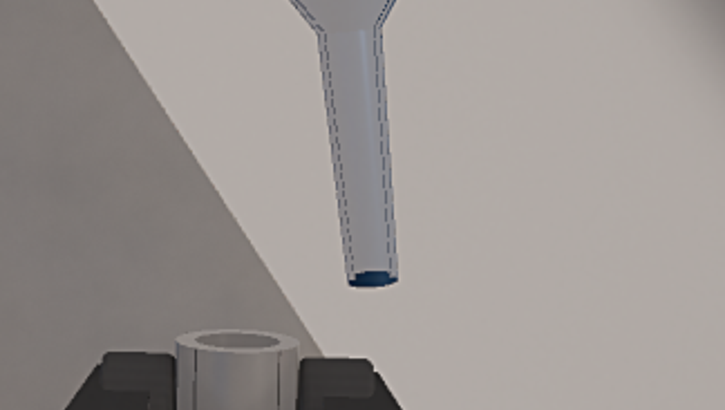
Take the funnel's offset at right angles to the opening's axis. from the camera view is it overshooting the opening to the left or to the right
to the right
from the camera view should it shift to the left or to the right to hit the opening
to the left
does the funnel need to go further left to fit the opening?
yes
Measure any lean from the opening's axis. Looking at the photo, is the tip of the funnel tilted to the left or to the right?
To the right.
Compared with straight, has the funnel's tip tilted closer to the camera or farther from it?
Farther from the camera.
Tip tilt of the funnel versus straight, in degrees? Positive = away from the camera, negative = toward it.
+5.9°
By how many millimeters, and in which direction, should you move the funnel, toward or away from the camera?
5.7 mm toward the camera
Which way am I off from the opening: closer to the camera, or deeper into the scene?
Deeper into the scene.
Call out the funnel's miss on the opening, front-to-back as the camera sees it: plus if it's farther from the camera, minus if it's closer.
+5.7 mm
